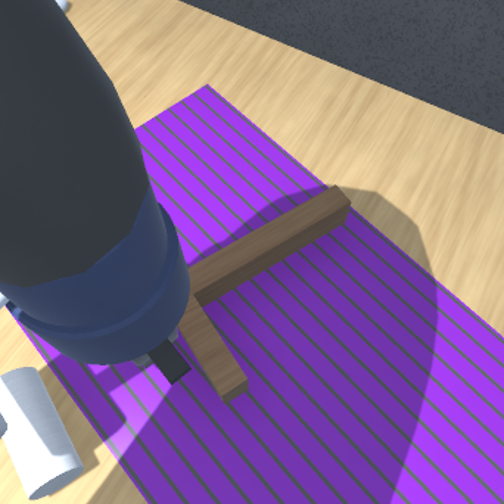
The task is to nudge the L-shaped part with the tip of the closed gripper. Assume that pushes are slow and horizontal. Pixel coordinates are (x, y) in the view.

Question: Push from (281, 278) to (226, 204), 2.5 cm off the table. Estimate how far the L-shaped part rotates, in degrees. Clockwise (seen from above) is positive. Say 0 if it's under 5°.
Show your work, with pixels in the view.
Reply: In the view, it goes mostly up.
The center of mass is at (243, 280). Projected to the push's height, it's at (243, 274).
The push's line passes right of the center of mass.
Pushing up, right of the center of mass, turns it counterclockwise.
Answer: -24
